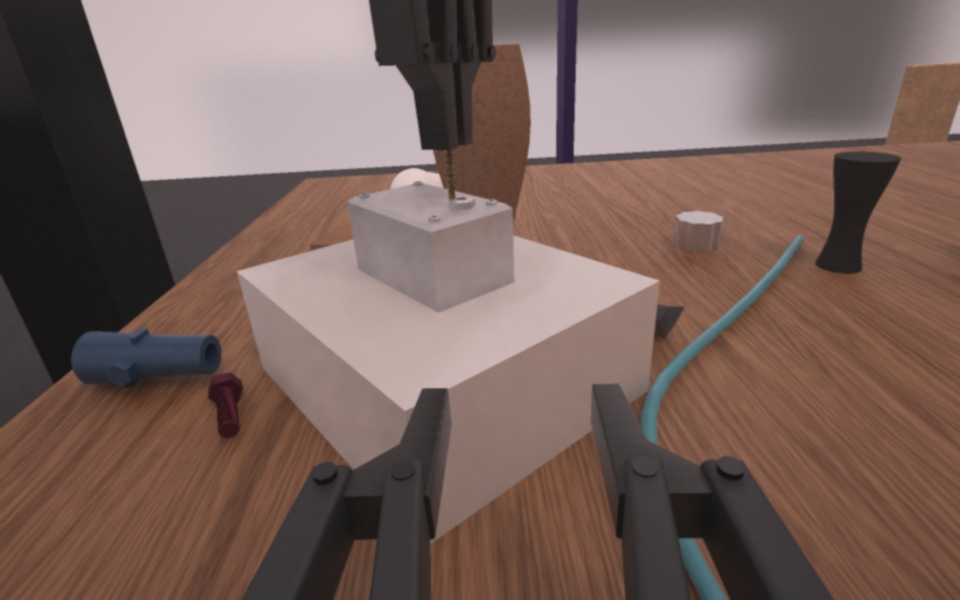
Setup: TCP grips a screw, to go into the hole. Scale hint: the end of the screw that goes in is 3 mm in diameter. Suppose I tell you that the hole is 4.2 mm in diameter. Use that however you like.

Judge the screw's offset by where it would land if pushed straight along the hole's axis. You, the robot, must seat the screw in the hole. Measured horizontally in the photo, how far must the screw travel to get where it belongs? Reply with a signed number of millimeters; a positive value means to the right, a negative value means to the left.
+4 mm
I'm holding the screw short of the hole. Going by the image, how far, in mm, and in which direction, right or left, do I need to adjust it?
4 mm, right
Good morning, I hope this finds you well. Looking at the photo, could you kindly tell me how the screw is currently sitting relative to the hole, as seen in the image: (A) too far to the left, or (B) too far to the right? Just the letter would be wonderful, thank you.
A
